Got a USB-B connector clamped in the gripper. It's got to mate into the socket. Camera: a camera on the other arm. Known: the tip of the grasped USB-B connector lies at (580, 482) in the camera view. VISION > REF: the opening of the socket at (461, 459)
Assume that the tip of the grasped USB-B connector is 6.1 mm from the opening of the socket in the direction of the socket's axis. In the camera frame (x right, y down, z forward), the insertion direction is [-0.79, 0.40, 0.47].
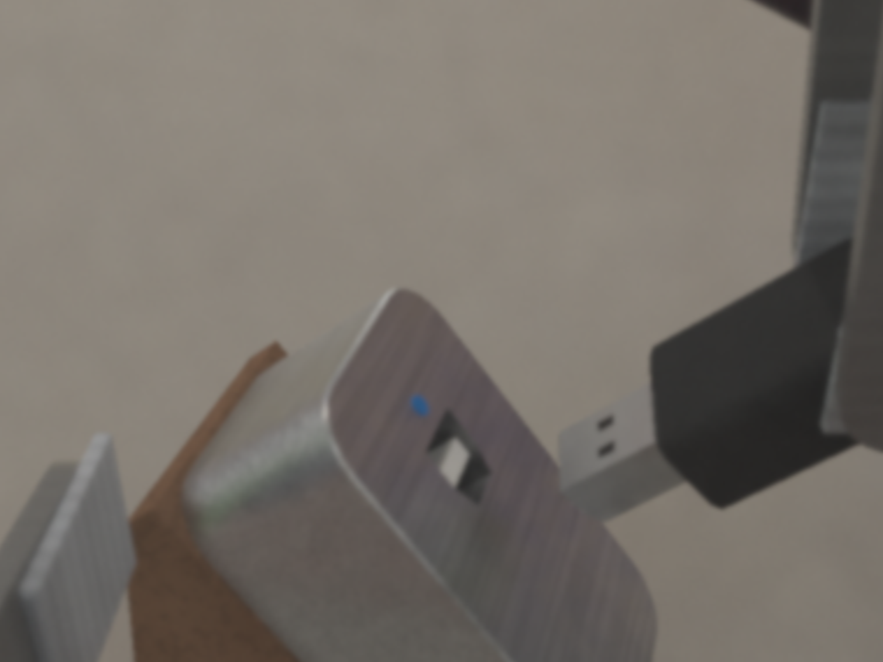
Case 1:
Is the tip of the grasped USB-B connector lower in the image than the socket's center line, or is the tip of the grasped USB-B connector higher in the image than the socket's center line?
Lower
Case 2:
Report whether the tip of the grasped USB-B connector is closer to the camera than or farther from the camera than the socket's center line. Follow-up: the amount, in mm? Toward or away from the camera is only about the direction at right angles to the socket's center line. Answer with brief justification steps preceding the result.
Tip at (580, 482), socket at (461, 459)
Gap along the axis ≈ 6.1 mm
Pushed straight in, it lands at (530, 508)
Its miss has a component of 38.4 px farther from the camera
Scale that way ≈ 4.79 px/mm
Offset = 38.4 / 4.79 = 8.0 mm
Final answer: Farther, 8.0 mm
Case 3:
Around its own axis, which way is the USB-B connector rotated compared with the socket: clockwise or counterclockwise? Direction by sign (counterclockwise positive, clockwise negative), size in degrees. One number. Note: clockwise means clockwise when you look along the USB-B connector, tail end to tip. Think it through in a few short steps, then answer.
Across its tip, its midline runs from (557, 461) to (601, 502)
Matched to the socket, that would run from (558, 454) to (601, 509)
So it's rolled about 17° counterclockwise
Final answer: 17
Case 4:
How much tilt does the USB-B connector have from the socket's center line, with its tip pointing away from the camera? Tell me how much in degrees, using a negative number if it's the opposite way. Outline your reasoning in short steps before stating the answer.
If it were straight, the USB-B connector would be seen about 65° from end-on
It's seen about 65° from end-on
Its tail end leans 65 - 65 = 0°
Final answer: 0
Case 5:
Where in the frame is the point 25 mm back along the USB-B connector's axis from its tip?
(805, 366)
